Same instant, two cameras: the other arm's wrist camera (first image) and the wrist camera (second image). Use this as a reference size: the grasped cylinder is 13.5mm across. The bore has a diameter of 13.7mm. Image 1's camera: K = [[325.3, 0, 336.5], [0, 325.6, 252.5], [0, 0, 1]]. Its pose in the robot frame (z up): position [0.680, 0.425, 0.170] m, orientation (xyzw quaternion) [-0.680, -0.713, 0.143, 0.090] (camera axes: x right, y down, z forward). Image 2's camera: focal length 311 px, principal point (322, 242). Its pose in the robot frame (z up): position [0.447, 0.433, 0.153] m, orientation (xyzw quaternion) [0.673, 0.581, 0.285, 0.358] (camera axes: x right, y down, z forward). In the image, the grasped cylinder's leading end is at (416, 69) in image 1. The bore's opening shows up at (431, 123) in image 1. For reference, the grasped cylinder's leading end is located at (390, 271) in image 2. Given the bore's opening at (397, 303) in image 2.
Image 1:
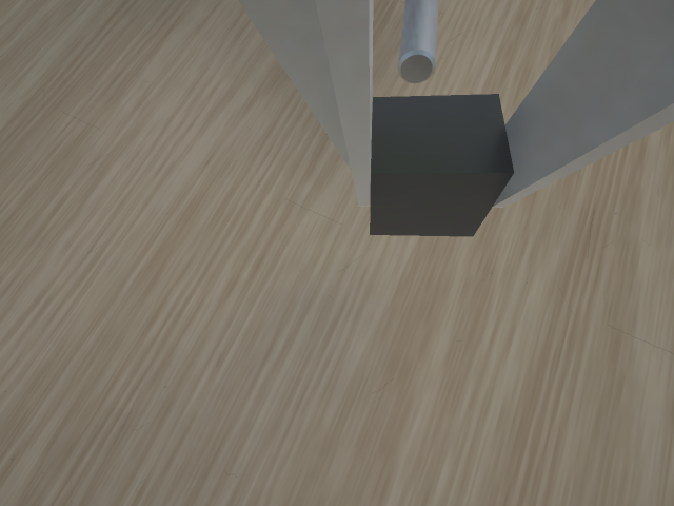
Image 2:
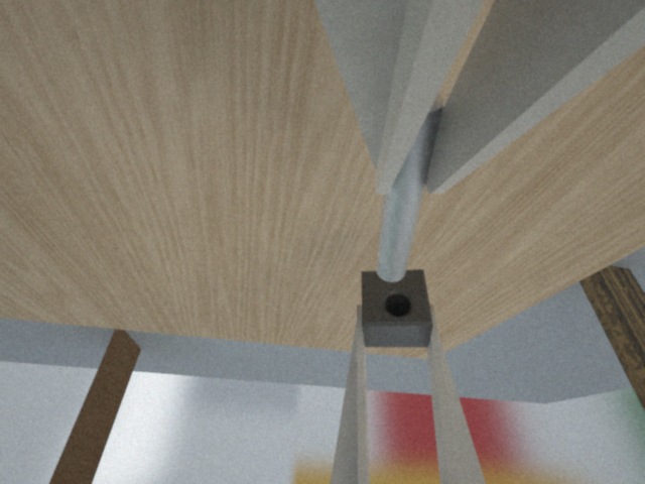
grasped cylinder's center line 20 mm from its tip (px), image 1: (419, 34)
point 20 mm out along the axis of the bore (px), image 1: (428, 80)
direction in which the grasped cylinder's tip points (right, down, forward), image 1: [-0.15, 0.91, -0.39]
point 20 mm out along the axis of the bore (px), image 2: (398, 282)
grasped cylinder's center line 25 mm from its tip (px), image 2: (396, 236)
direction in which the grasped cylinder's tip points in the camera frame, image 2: [0.07, 0.65, 0.76]
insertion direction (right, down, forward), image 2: [0.16, 0.65, 0.74]
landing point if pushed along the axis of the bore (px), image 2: (390, 301)
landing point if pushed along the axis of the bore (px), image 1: (419, 126)
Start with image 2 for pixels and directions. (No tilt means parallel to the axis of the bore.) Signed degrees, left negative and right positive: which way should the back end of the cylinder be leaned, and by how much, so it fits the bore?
-5°
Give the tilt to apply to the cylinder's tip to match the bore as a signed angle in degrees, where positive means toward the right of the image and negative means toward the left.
+5°
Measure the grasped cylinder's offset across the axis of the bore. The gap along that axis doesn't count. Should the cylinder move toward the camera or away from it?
toward
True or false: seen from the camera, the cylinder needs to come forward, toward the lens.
True
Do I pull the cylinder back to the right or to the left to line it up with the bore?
right
